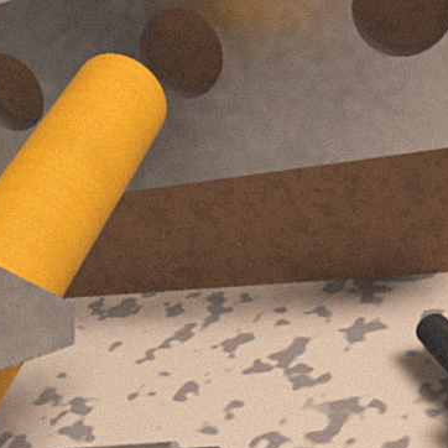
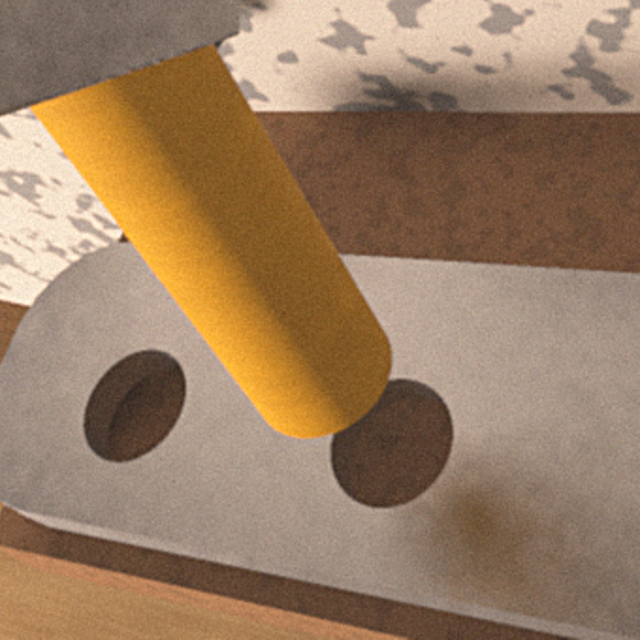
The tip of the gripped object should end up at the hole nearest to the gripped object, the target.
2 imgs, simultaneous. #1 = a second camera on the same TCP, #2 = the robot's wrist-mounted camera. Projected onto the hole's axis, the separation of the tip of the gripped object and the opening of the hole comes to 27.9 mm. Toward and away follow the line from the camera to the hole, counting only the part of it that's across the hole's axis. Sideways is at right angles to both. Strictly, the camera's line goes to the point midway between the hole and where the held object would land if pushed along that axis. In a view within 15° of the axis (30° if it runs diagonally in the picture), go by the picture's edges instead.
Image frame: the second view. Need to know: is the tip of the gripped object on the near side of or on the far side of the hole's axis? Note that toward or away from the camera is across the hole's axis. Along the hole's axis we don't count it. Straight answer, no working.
near side

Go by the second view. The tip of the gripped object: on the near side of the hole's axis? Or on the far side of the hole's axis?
near side

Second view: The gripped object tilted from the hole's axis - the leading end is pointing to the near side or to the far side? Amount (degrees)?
5° to the near side

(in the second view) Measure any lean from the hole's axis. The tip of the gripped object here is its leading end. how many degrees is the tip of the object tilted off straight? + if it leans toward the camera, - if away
+5°

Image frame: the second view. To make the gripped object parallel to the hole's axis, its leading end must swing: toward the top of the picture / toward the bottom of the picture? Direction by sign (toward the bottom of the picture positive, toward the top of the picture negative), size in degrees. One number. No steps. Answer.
-7

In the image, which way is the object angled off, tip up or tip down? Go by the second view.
Tip down

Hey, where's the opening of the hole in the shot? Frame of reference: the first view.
[180, 54]

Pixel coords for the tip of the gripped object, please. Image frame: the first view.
[120, 99]

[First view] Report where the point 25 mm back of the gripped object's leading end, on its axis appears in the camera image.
[73, 171]

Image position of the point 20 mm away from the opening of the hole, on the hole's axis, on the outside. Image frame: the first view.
[146, 88]

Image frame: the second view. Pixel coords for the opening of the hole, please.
[390, 441]

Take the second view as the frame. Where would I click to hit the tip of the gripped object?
[323, 372]

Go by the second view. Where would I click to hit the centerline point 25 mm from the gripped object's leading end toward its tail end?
[247, 259]

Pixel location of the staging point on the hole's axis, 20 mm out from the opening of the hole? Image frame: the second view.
[336, 387]

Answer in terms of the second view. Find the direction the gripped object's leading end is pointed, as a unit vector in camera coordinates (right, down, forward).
[0.35, 0.70, 0.62]

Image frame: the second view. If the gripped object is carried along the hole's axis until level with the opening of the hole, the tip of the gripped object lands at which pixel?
[402, 450]

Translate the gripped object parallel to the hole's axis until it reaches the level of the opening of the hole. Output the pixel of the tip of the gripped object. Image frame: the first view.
[170, 52]
